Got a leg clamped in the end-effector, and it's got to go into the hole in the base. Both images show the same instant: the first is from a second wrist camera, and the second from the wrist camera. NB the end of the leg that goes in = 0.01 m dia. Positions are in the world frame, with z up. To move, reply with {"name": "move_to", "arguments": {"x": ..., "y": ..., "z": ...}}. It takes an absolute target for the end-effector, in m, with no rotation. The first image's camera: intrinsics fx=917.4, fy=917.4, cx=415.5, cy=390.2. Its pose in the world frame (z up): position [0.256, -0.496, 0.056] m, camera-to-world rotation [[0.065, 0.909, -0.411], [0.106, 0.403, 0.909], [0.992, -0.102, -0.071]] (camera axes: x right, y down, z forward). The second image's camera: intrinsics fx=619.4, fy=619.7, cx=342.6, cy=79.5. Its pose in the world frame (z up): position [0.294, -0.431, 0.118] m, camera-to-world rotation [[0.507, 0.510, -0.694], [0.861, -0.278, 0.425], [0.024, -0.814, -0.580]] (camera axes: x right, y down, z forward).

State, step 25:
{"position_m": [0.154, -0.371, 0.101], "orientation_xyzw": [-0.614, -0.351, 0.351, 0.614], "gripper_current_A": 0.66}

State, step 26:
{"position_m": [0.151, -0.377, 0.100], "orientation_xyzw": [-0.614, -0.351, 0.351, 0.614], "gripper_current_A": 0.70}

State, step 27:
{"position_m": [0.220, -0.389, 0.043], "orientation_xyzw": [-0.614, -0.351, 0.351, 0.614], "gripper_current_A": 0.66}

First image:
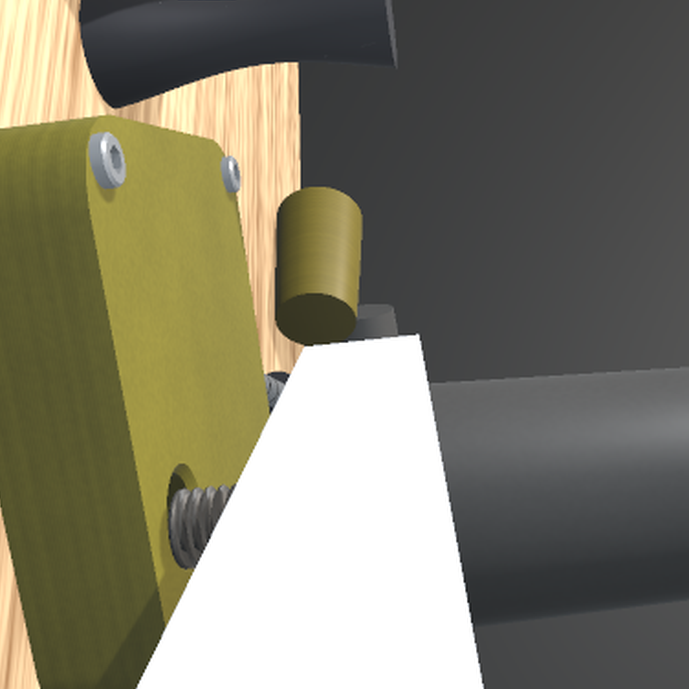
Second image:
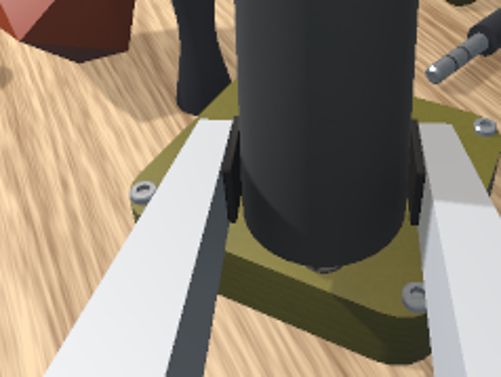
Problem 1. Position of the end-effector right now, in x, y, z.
[0.220, -0.389, 0.043]

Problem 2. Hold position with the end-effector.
{"name": "move_to", "arguments": {"x": 0.220, "y": -0.389, "z": 0.043}}
